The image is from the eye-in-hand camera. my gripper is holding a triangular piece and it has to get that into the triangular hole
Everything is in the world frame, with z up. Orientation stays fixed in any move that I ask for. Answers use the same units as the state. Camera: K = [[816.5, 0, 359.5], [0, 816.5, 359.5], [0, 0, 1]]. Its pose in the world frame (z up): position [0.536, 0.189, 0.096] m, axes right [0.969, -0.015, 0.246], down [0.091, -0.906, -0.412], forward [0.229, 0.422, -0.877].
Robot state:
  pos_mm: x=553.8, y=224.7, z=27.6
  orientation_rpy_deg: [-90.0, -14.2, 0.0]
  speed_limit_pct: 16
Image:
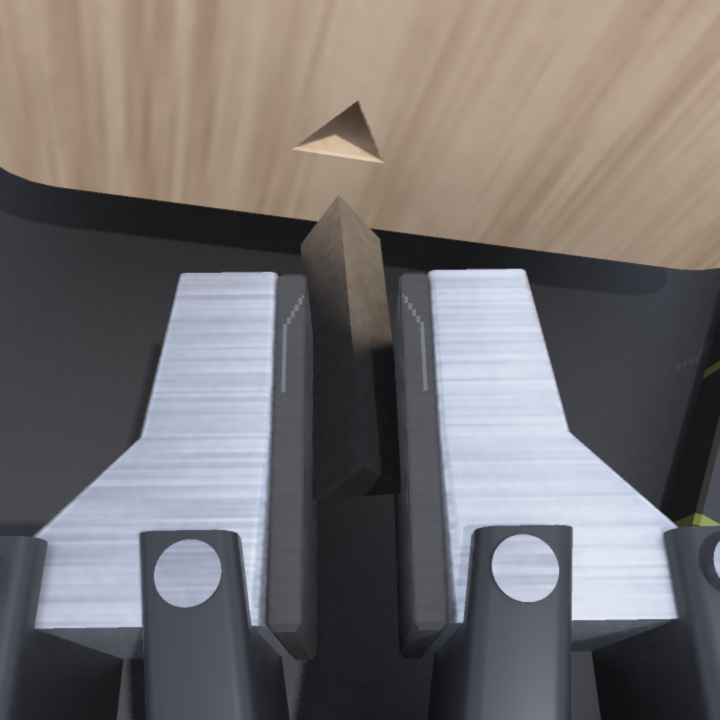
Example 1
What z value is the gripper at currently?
27.6 mm

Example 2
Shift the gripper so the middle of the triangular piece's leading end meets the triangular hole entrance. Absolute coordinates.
x=553.6, y=233.1, z=31.0

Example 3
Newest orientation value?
[-90.0, -14.2, 0.0]
